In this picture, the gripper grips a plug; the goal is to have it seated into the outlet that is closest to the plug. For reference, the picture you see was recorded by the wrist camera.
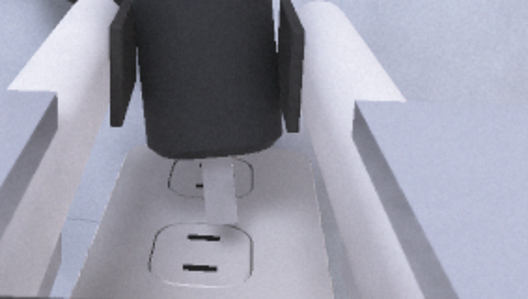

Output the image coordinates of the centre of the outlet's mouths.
x=201, y=252

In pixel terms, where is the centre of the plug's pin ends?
x=222, y=214

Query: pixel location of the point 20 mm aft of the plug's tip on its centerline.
x=213, y=123

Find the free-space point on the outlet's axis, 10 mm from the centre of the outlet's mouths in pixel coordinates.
x=203, y=209

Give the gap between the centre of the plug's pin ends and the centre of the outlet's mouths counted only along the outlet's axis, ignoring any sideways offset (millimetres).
7.5

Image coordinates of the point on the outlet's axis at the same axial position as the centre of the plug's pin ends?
x=202, y=220

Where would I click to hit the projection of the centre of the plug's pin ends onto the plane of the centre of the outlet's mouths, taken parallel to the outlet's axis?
x=221, y=245

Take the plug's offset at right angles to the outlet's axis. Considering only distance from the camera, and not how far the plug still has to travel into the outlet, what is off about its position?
It is too far from the camera

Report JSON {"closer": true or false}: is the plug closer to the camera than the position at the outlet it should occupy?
{"closer": false}

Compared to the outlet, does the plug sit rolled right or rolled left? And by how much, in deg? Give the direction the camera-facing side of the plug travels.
3 degrees right

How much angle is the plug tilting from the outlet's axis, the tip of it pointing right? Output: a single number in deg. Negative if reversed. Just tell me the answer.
7

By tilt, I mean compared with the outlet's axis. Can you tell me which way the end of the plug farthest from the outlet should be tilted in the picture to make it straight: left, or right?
Right

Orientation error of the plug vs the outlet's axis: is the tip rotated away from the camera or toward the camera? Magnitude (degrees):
9 degrees toward

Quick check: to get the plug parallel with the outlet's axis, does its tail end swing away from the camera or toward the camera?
Toward

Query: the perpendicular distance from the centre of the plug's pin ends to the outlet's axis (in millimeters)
5.2
